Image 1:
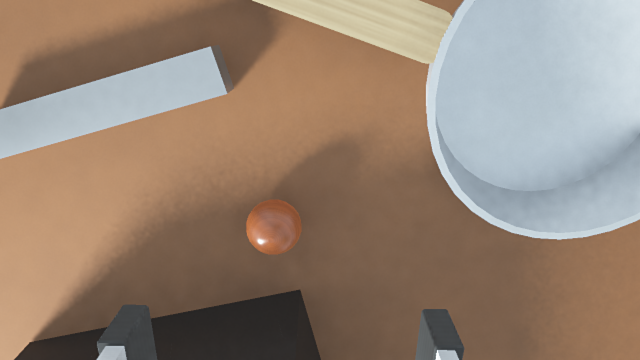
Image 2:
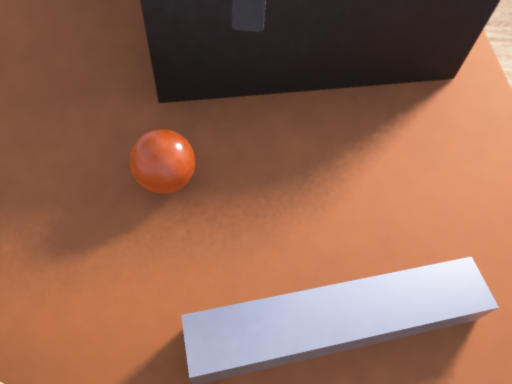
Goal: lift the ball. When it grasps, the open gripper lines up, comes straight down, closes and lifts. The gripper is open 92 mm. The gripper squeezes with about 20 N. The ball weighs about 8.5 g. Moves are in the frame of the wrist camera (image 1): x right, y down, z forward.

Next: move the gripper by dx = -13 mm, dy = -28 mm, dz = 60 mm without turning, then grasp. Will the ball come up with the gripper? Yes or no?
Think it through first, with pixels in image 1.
Open fingertips: [178, 233] and [363, 236]
Their height above the table: 35 mm
Way in: clear.
Between the pads: nothing. They close 5 mm short of it.
Answer: No
